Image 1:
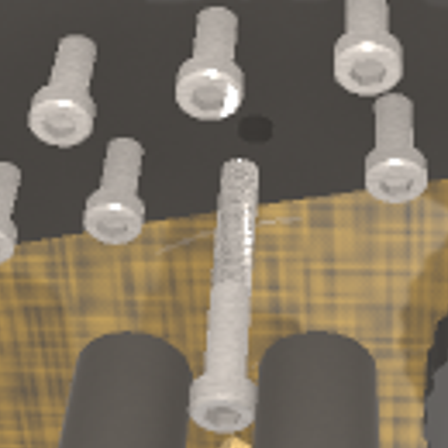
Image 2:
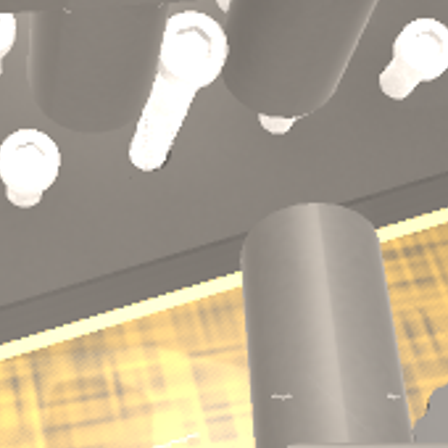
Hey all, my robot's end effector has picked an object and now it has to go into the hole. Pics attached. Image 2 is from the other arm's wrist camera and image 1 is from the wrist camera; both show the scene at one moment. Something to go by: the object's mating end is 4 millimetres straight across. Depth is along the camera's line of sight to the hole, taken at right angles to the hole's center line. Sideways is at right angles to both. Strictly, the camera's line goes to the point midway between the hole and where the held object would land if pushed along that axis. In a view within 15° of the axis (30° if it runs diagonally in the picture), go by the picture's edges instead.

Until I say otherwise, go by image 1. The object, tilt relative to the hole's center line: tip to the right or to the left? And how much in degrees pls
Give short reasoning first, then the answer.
Tip at (240, 170)
30 mm back along its center line: (222, 408)
If it were straight, that would be at (222, 408)
The difference has a component of 0.0 px to the right
At about 11.05 px/mm, that's 0.0 / 11.05 = 0.0 mm
Its tail end leans asin(0.0 / 30) = 0° that way
Final answer: 0°
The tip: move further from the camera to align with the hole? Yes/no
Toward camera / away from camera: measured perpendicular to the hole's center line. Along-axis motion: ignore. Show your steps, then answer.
Image 1: tip at (240, 170), hole at (255, 129)
Image 2: tip at (147, 153), hole at (153, 151)
Let g be the gap along the axis, d the offset away from image 1's camera, and s the offset to the right in image 1
s ≈ -1.3 mm
In image 1 it looks 4.5 mm out along the axis: 0.69 g + 0.73 d + 0.01 s = 4.5
In image 2 it looks -0.4 mm out along the axis: 0.33 g - 0.87 d + 0.37 s = -0.4
Solving: g = 4.7 mm, d = 1.7 mm
Final answer: No
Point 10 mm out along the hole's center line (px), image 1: (250, 196)
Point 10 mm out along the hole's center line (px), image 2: (165, 122)
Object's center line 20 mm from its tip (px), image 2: (174, 88)
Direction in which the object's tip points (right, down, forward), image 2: [-0.12, 0.22, 0.97]
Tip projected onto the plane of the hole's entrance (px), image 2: (141, 166)
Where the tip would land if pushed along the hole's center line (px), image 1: (242, 140)
